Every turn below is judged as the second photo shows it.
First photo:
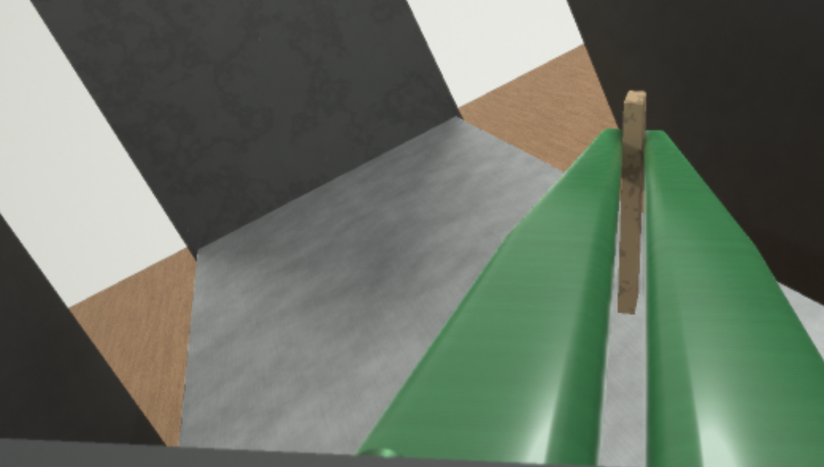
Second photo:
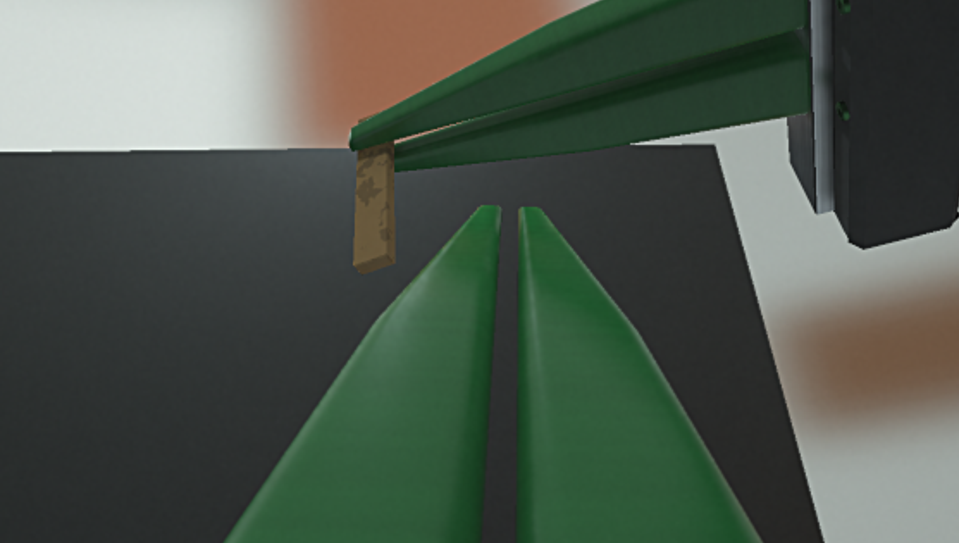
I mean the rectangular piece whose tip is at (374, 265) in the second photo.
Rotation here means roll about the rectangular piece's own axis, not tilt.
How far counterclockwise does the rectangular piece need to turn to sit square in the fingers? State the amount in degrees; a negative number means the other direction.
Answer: -5
